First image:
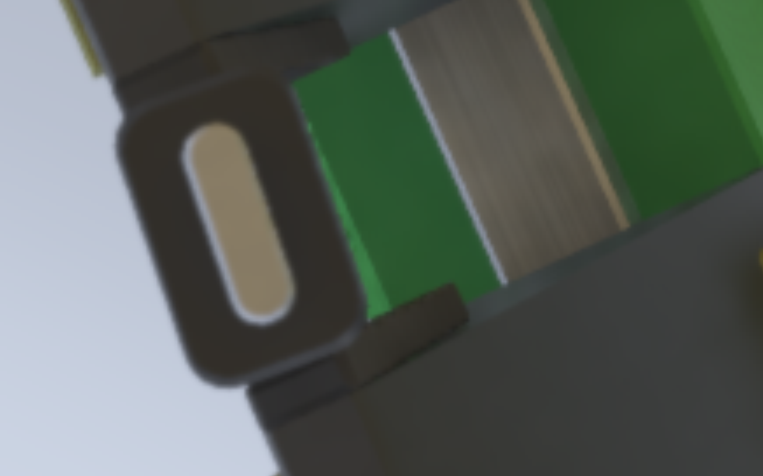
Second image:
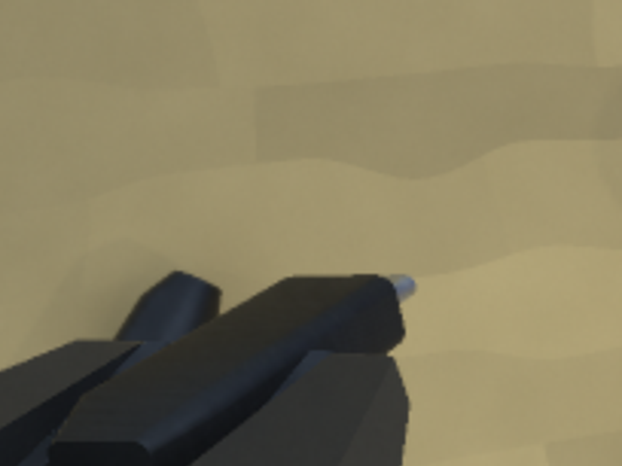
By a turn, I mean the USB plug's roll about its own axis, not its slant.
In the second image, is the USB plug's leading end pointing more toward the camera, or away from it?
Away
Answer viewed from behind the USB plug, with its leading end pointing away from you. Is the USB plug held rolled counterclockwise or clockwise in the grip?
Counterclockwise
